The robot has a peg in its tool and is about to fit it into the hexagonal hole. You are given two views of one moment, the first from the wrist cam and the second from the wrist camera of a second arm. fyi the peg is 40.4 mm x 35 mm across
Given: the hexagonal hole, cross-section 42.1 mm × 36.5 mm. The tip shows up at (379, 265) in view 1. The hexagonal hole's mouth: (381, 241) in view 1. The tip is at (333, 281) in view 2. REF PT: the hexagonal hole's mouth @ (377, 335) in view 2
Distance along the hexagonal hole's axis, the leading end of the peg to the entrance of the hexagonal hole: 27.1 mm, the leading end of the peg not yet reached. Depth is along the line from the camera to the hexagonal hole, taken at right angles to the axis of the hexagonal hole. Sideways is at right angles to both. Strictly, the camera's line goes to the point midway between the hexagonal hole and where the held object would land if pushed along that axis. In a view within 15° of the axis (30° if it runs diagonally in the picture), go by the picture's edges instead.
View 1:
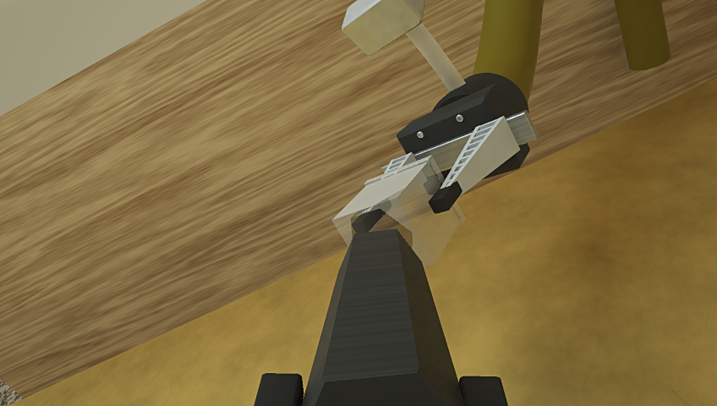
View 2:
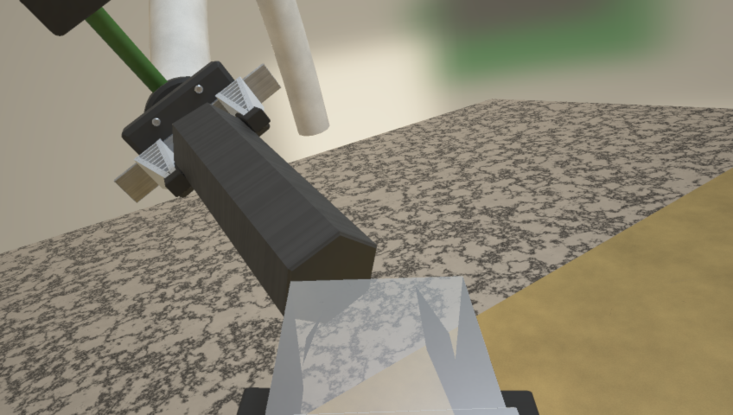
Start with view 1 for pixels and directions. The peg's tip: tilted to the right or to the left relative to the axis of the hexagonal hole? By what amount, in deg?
Left, 10 deg
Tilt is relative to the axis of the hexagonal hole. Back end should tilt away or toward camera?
away
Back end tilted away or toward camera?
toward
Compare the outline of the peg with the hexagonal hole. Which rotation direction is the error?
Clockwise
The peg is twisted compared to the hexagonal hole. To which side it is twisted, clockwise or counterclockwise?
Clockwise
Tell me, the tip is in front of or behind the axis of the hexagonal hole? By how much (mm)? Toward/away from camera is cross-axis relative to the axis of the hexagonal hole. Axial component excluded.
In front, 12 mm
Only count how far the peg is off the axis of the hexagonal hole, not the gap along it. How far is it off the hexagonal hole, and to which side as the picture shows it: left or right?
7 mm to the right
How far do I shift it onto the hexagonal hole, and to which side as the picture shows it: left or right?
7 mm to the left
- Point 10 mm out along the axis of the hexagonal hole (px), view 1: (373, 251)
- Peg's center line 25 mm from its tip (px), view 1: (380, 283)
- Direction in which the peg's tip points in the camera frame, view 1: [0.04, -0.17, 0.98]
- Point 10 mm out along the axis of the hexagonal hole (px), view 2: (376, 312)
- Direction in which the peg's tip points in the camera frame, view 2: [0.56, 0.48, -0.68]
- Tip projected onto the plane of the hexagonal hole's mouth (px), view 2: (329, 338)
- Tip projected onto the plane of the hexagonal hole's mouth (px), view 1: (402, 236)
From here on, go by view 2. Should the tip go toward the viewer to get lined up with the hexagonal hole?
Yes
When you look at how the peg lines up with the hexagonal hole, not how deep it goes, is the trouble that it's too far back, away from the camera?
Yes
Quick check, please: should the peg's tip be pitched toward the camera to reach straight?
Yes
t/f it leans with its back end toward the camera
true
